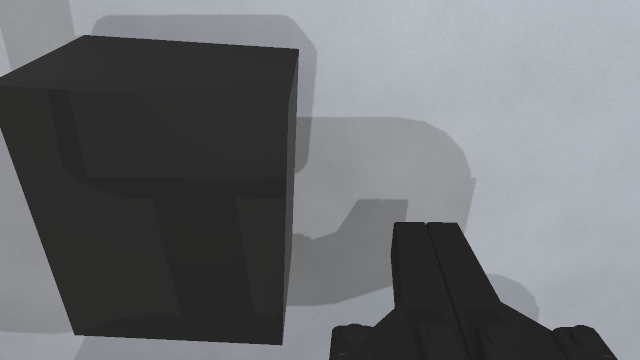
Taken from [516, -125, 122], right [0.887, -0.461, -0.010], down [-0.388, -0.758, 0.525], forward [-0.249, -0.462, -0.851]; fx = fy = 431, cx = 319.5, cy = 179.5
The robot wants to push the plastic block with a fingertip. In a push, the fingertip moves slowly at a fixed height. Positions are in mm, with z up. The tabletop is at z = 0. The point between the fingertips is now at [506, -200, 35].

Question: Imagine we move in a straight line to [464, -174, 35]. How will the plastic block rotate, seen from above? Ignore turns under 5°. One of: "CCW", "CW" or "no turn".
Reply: no turn

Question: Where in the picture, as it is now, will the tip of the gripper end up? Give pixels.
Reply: [228, 227]

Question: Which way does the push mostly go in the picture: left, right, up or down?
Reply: left

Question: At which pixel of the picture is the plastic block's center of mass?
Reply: [185, 193]

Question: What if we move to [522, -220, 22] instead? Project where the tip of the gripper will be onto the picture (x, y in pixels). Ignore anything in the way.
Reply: [489, 239]

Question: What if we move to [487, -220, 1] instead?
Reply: [373, 236]
